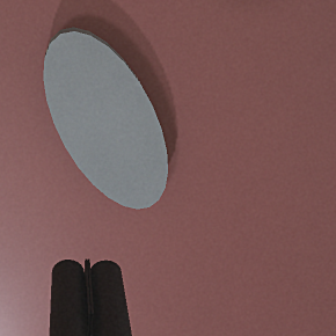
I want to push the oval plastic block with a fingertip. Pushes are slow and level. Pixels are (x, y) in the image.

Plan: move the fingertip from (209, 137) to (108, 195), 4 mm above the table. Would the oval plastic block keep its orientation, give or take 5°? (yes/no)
no

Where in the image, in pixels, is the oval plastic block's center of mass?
(107, 122)

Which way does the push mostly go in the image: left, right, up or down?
left
